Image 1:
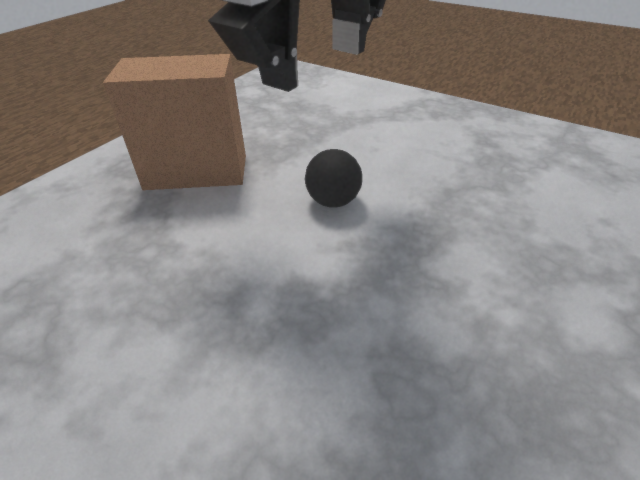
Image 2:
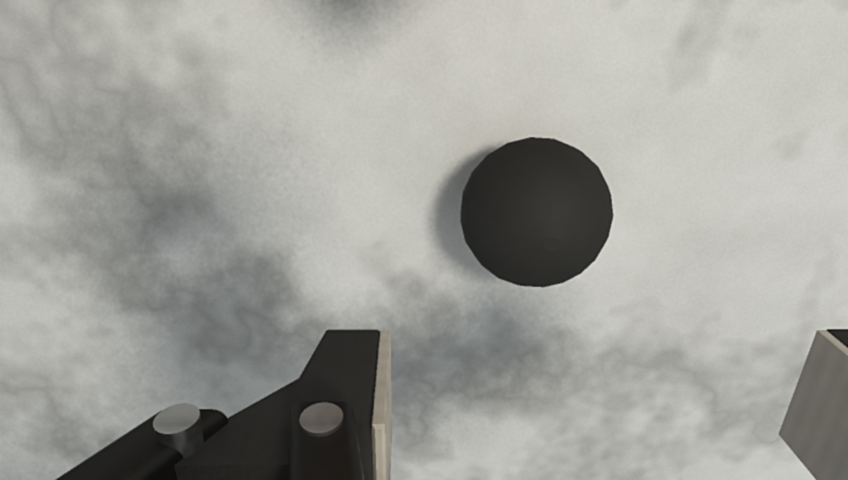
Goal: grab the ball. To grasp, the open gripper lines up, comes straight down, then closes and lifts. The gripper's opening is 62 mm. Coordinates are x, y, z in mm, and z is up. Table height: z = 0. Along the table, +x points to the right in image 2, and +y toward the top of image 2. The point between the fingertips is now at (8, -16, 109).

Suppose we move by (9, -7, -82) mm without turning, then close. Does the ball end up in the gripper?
Yes.

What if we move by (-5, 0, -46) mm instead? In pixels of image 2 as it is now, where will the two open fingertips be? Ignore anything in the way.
(377, 251) and (647, 252)

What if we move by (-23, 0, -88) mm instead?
(323, 190) and (532, 191)
